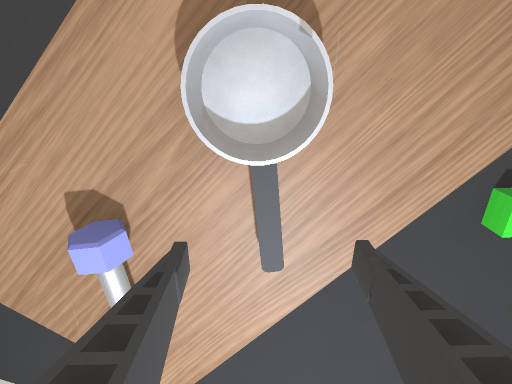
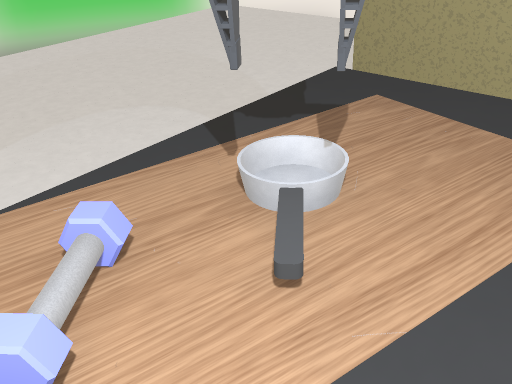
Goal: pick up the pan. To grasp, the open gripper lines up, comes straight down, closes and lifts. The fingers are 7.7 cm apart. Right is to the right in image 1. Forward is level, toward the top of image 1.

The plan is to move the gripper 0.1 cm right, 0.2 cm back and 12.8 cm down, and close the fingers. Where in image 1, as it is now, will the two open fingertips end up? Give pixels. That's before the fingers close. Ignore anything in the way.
(218, 170) and (305, 170)

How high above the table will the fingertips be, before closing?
1.6 cm

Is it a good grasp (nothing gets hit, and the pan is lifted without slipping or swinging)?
Yes

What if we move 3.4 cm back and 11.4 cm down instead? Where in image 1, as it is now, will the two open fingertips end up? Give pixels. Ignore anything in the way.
(217, 209) and (304, 208)

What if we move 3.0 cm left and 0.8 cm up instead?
(117, 268) and (292, 266)
